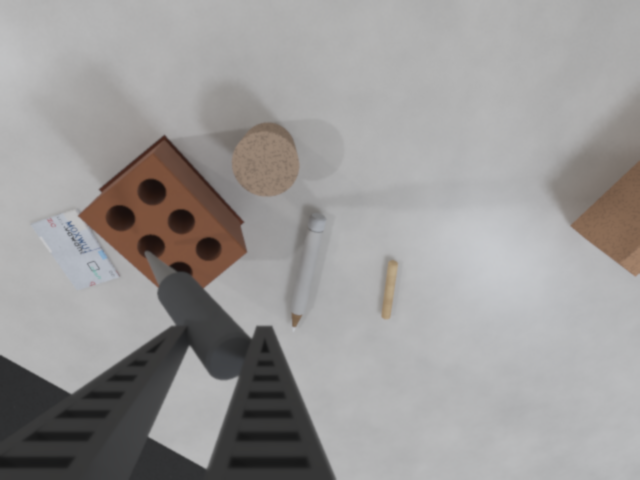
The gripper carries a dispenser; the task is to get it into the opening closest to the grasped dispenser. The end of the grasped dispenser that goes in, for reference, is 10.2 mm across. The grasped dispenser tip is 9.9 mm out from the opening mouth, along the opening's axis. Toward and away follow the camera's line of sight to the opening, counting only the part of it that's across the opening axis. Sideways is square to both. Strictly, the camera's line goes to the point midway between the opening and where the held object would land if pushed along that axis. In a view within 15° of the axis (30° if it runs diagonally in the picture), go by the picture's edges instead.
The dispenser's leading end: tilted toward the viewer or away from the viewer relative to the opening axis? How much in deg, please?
away, 9°

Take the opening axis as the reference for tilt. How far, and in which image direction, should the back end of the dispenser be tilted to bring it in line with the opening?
17° to the left

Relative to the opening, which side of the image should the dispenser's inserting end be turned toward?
Right

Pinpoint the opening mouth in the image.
(151, 246)

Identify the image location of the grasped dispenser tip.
(147, 253)

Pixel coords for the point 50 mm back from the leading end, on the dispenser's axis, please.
(179, 292)

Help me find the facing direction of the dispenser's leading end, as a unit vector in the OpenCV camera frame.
[-0.56, -0.27, 0.79]

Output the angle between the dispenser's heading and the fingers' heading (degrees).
34°

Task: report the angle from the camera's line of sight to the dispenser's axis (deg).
21°

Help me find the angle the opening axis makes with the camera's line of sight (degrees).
20°

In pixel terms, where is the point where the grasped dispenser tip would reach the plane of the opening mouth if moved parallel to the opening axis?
(149, 246)
